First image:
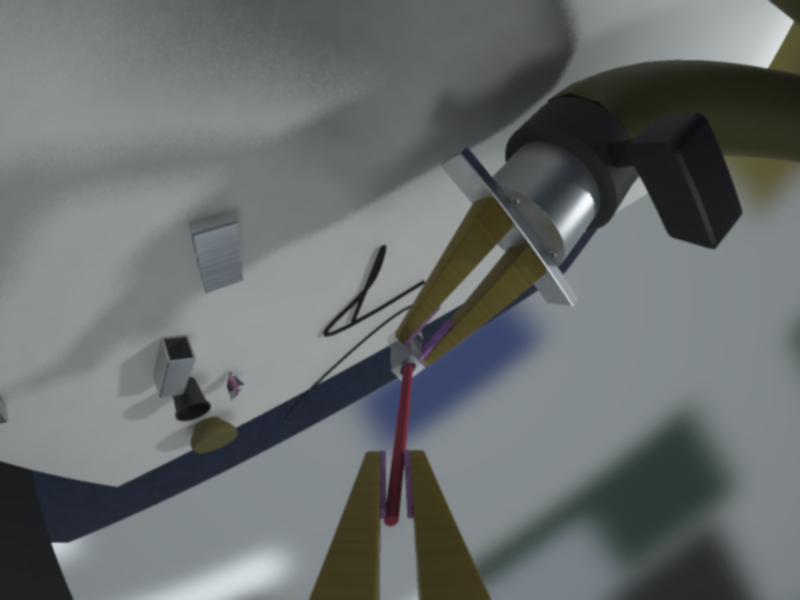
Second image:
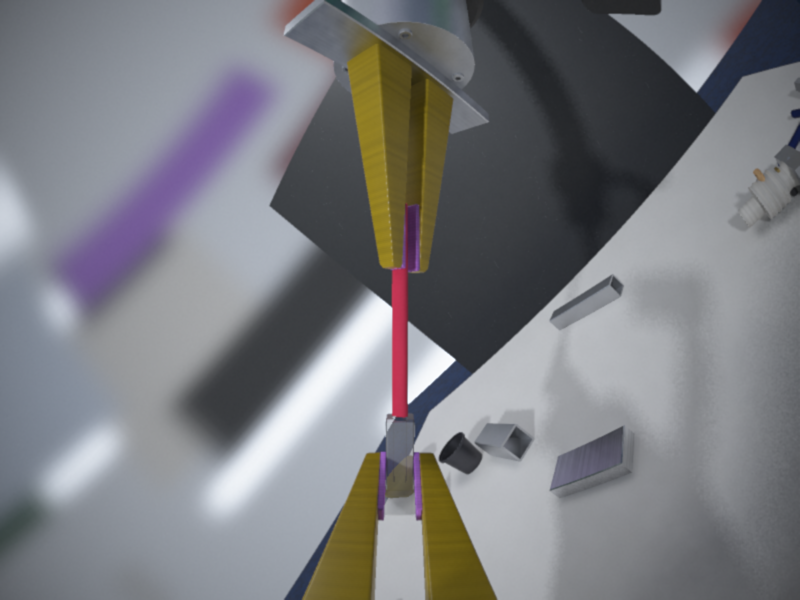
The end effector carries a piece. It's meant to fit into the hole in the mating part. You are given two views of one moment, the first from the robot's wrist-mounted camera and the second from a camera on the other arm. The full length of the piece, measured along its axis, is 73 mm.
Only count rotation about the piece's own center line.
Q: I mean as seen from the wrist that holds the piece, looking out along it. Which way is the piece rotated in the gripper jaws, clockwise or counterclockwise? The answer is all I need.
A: Clockwise
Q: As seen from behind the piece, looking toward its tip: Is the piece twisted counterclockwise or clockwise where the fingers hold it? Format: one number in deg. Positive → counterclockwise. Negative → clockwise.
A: -14
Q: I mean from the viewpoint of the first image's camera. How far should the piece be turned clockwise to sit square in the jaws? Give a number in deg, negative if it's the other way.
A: -14
